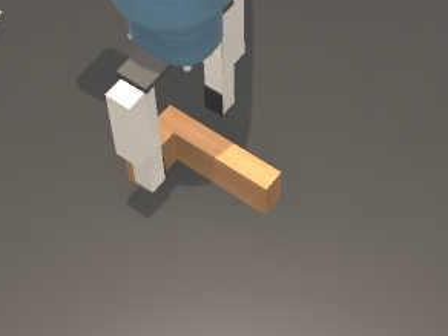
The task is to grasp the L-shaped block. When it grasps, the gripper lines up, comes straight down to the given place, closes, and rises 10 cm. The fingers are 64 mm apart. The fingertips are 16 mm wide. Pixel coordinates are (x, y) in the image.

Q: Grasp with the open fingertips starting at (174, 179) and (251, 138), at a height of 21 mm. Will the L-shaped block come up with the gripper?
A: Yes.
